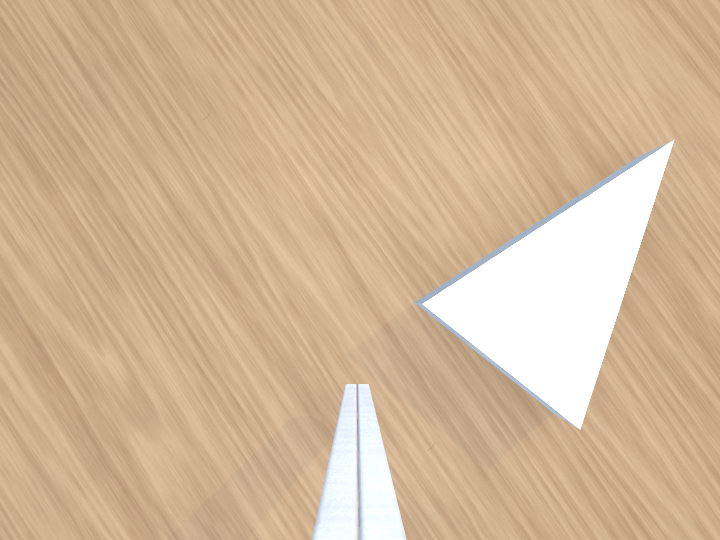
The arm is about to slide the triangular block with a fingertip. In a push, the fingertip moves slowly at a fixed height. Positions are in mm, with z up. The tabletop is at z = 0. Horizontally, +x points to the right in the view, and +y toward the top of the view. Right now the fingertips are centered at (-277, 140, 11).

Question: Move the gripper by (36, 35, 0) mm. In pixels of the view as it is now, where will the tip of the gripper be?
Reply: (461, 297)

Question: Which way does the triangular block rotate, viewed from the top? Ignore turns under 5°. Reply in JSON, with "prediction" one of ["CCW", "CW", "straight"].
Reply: {"prediction": "CW"}

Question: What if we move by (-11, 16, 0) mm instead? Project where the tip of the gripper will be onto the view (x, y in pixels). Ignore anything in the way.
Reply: (324, 351)

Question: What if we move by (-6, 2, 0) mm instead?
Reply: (339, 392)

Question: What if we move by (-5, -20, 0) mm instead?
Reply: (341, 457)

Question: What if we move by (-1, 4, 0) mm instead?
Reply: (355, 387)
